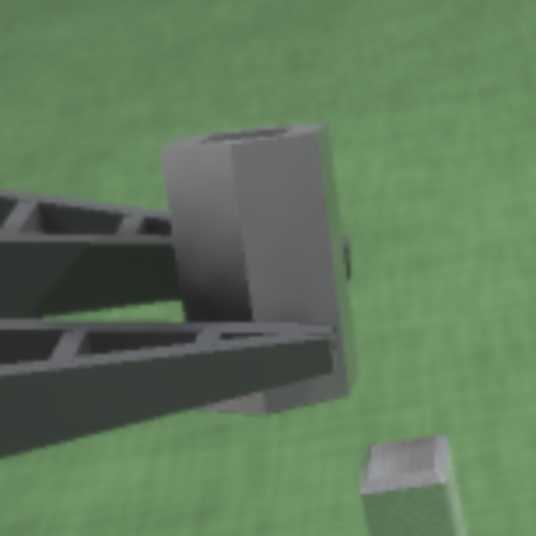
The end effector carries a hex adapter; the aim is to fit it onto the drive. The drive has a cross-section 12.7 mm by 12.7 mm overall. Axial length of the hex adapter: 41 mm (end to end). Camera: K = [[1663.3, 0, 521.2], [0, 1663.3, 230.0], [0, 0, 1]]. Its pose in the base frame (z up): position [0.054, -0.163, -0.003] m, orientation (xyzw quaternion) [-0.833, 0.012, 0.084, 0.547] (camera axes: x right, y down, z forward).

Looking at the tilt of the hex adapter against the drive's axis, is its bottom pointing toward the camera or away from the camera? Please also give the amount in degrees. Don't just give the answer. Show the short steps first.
If it were straight, the hex adapter would be seen about 63° from end-on
It's seen about 77° from end-on
Its back end leans 77 - 63 = 14° away from the camera, so its bottom points toward the camera
=> Toward, 14°
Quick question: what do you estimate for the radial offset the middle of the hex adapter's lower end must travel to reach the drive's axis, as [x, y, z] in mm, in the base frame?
[21.4, -16.9, 0.0]
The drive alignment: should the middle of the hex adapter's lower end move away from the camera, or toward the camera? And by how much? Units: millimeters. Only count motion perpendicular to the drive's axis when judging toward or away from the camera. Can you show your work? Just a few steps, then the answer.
Bottom at (280, 393), drive at (402, 456)
Gap along the axis ≈ 3.6 mm
Pushed straight on, it lands at (284, 412)
Its miss has a component of 70.0 px away from the camera
Scale that way ≈ 3.15 px/mm
Offset = 70.0 / 3.15 = 22.2 mm
=> Toward, 22.2 mm
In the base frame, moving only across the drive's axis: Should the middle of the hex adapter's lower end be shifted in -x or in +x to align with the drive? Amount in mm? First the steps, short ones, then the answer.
Move right ≈ 15.9 mm, along [0.96, 0.28, 0.00]
Move away from the camera ≈ -22.2 mm, along [-0.28, 0.96, 0.00]
x: 15.9 × 0.96 + -22.2 × -0.28 = 21.5 mm
=> +x, 21.5 mm
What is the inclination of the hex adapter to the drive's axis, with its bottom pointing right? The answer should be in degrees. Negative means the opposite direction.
-5
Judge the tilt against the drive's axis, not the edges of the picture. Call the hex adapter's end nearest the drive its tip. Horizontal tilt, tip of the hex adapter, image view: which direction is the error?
Left
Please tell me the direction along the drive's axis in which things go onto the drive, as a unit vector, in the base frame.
[0.00, 0.00, -1.00]
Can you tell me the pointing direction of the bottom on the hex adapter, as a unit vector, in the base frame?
[-0.03, -0.25, -0.97]
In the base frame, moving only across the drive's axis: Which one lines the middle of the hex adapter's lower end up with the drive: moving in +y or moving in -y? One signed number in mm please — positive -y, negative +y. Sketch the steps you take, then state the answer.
Move right ≈ 15.9 mm, along [0.96, 0.28, 0.00]
Move away from the camera ≈ -22.2 mm, along [-0.28, 0.96, 0.00]
y: 15.9 × 0.28 + -22.2 × 0.96 = -16.9 mm
=> 16.9
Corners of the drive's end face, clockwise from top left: (369, 443), (439, 433), (437, 470), (365, 480)
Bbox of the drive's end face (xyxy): [365, 433, 439, 480]
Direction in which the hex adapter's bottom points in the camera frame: [0.10, 0.98, 0.15]
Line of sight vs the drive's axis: 60°
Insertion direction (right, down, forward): [0.15, 0.91, 0.39]
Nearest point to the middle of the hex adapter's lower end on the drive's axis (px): (398, 435)
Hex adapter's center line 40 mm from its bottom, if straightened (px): (223, 156)
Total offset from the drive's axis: 27.3 mm
